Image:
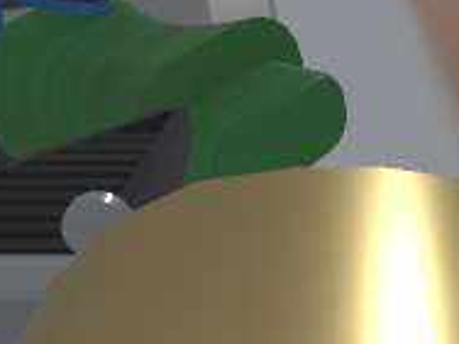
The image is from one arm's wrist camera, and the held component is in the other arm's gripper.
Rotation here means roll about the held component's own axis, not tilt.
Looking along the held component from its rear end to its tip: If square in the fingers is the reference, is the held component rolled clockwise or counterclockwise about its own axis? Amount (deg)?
Clockwise, 14°
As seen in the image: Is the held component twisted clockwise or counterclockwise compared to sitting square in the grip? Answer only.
Counterclockwise
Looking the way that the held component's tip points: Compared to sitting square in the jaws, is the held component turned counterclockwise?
No
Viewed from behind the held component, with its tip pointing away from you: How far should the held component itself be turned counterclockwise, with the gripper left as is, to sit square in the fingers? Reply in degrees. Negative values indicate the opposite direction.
14
